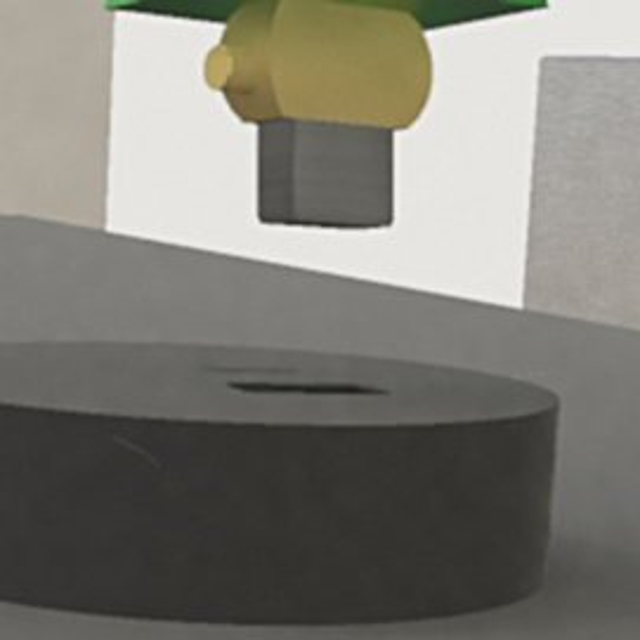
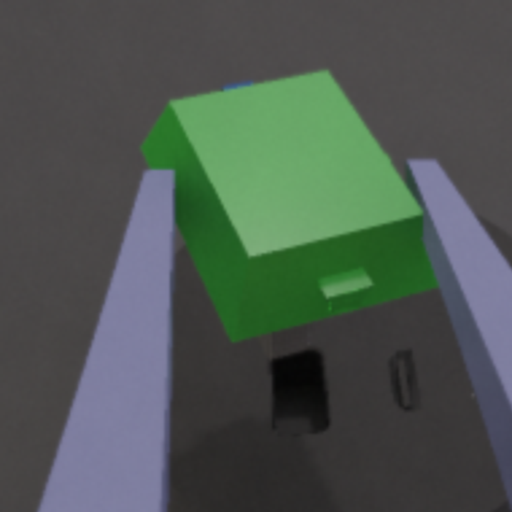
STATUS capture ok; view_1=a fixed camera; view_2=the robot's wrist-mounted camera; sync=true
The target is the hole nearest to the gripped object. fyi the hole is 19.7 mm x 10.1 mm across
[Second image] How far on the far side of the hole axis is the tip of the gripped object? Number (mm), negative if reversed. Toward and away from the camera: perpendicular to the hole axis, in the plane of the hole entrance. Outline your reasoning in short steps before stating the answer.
The second image: tip at x=270, y=320, hole at x=298, y=389
The first image: tip at x=326, y=225, hole at x=307, y=388
Let g be the gap along the axis, d the offset away from the second image's camera, and s the offset to the right in the second image
s ≈ -4.4 mm
In the second image it looks 12.7 mm out along the axis: 0.58 g + 0.81 d + 0.01 s = 12.7
In the first image it looks 20.7 mm out along the axis: 0.99 g - 0.04 d + 0.1 s = 20.7
Solving: g = 21.4 mm, d = 0.4 mm
Final answer: 0.4
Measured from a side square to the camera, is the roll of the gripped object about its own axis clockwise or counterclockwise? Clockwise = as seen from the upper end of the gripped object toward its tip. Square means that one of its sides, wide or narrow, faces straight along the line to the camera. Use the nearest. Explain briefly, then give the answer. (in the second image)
Across its tip, its midline runs from x=251, y=325 to x=288, y=315
Square to the camera, that would run from x=249, y=318 to x=290, y=323
So it's rolled about 28° counterclockwise
Final answer: counterclockwise
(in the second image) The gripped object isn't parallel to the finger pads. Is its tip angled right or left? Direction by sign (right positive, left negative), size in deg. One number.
-4
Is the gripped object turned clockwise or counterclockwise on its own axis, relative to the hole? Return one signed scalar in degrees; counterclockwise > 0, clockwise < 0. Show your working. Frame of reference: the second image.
Across its tip, its midline runs from x=251, y=325 to x=288, y=315
Matched to the hole, that would run from x=249, y=320 to x=290, y=320
So it's rolled about 18° counterclockwise
Final answer: 18
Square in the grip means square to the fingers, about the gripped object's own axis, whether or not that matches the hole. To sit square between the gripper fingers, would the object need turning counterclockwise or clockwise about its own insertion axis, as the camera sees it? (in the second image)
Clockwise
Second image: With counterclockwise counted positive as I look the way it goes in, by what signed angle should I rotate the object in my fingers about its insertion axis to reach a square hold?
-19°
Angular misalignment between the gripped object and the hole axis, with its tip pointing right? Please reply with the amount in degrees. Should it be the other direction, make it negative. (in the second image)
-8
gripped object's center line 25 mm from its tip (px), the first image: x=326, y=26
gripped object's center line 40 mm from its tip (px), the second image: x=292, y=156
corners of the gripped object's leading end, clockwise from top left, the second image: x=234, y=292, x=271, y=283, x=306, y=349, x=267, y=360
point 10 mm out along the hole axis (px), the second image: x=297, y=358
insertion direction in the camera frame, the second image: [0.15, 0.75, 0.64]
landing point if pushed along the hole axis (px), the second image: x=275, y=389
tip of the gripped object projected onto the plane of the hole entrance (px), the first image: x=316, y=392
